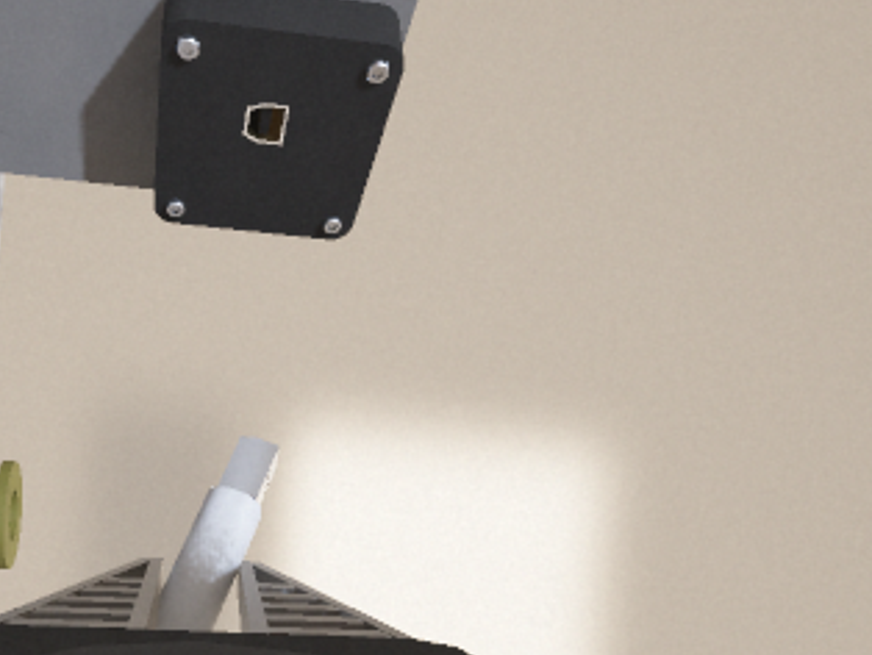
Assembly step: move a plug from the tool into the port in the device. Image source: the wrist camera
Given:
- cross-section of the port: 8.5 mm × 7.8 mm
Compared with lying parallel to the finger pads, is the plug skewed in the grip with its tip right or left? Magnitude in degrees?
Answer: 20° right

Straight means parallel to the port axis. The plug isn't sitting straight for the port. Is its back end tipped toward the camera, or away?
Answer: Toward

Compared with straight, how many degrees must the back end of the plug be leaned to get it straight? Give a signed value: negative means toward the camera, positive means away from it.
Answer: +2°

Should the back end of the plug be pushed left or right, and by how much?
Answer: Right, 20°

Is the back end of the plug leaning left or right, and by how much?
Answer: Left, 20°

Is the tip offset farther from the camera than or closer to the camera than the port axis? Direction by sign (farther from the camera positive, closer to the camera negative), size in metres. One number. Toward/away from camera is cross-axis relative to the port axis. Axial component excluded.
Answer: 0.0018

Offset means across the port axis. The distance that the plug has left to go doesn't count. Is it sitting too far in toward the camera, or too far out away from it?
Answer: Too far out away from it
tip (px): [259, 450]
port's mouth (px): [265, 123]
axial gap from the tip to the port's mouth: 0.0854 m
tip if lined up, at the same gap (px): [265, 444]
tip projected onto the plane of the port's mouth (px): [260, 131]
